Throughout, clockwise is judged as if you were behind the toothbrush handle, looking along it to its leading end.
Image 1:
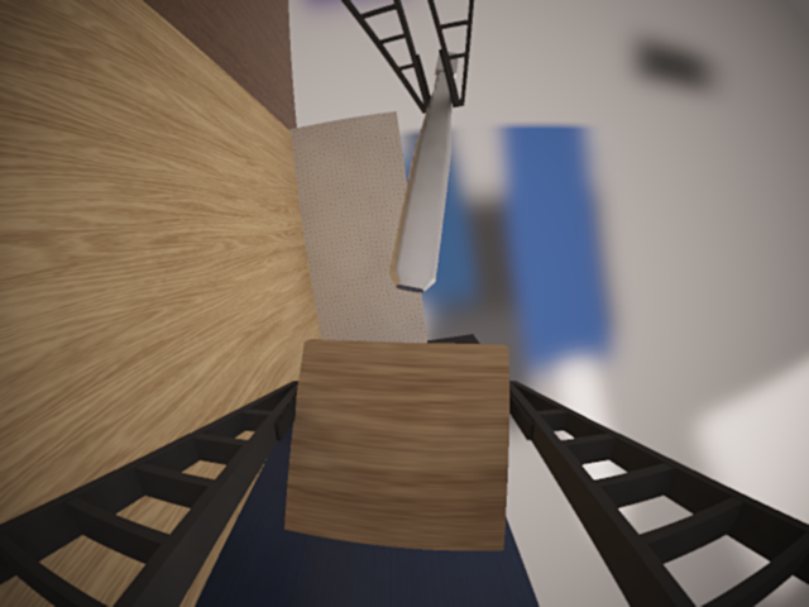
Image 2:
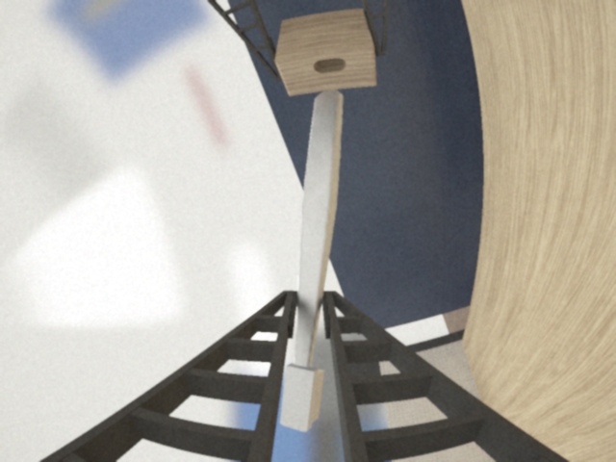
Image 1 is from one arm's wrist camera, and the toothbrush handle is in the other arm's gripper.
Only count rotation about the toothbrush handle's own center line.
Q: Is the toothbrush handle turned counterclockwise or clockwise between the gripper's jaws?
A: Counterclockwise

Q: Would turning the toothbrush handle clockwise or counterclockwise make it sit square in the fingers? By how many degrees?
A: Clockwise, 24°
